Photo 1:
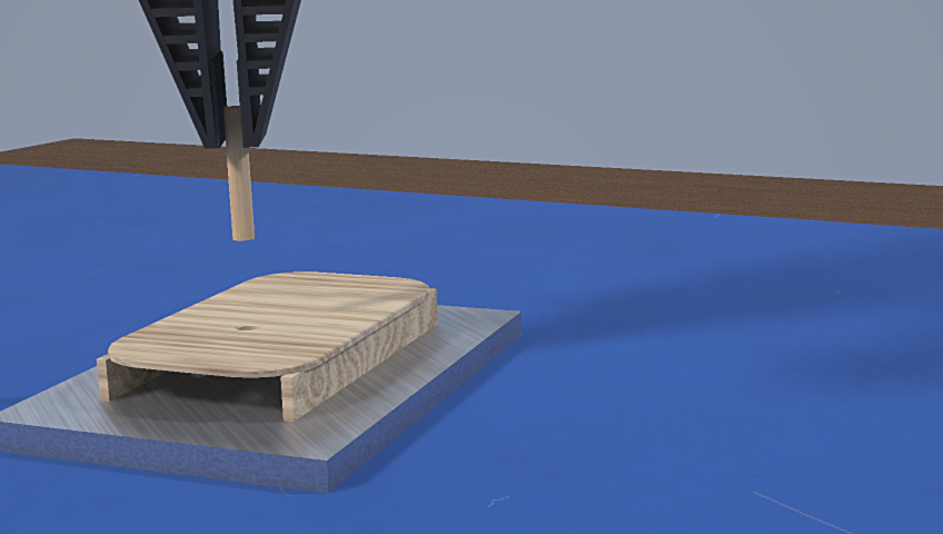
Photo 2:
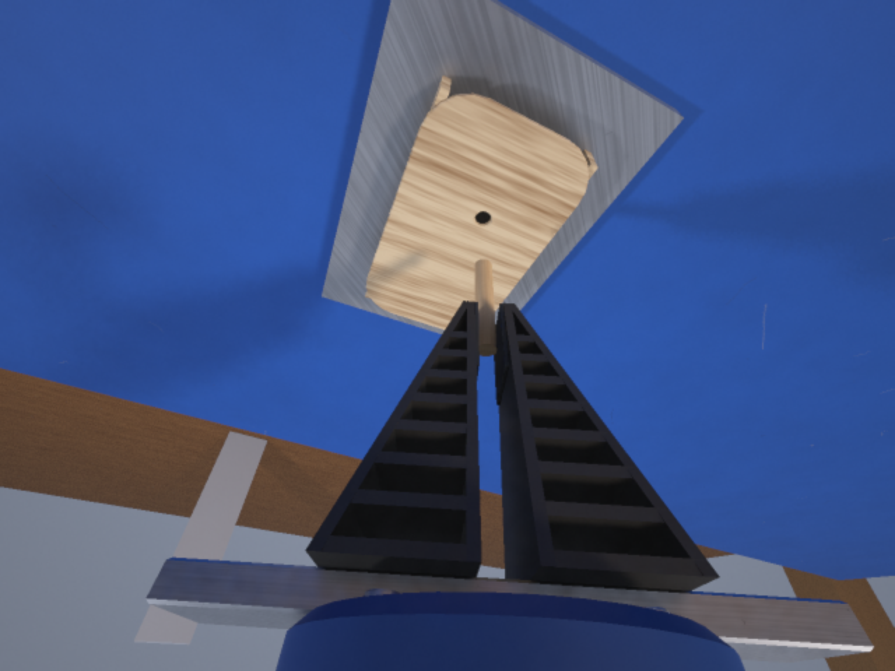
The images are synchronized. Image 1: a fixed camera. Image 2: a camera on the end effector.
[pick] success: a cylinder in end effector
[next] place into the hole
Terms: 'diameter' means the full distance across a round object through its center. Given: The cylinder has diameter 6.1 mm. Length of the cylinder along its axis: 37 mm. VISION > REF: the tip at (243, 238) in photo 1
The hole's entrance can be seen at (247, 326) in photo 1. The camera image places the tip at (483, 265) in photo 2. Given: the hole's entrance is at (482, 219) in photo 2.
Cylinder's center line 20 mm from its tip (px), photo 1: (238, 168)
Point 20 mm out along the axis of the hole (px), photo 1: (243, 259)
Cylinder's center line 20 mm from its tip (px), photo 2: (484, 306)
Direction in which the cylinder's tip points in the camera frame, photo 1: [0.04, 0.98, 0.22]

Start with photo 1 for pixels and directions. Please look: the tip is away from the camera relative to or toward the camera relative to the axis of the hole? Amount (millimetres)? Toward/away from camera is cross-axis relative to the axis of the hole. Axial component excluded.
2.4 mm away
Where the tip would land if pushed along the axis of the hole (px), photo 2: (482, 225)
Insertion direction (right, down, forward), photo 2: [0.05, -0.76, 0.65]
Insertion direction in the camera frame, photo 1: [0.03, 0.97, 0.23]
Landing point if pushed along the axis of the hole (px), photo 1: (249, 324)

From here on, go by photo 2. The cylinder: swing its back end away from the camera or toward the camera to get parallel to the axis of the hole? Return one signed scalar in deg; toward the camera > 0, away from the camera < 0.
0.7
